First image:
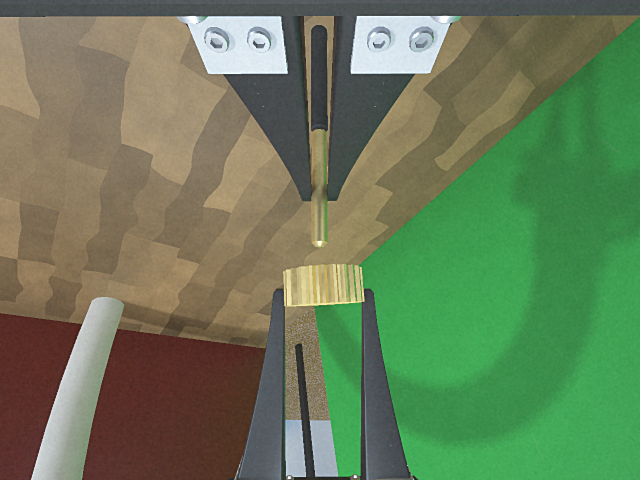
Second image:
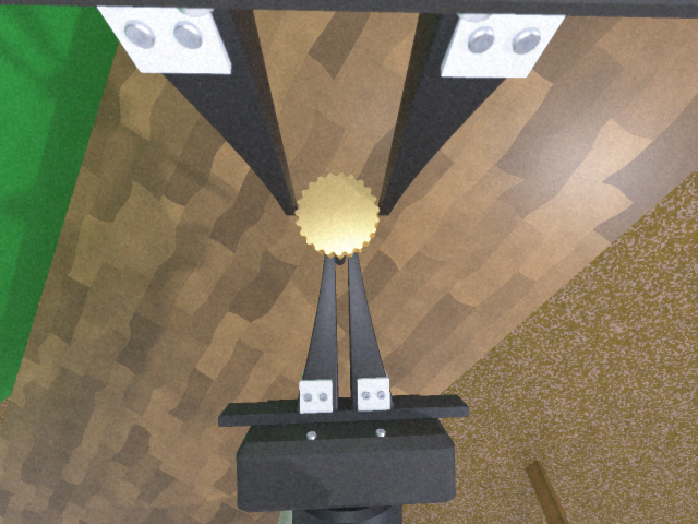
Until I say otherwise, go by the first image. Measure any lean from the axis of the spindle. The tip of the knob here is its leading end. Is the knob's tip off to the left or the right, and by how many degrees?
The left, 3°
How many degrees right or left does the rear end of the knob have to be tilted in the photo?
3° left.
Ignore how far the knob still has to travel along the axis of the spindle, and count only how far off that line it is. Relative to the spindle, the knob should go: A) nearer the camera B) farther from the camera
A
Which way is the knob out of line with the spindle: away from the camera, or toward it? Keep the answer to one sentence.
It is out of line away from the camera.
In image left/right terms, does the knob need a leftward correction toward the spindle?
Yes
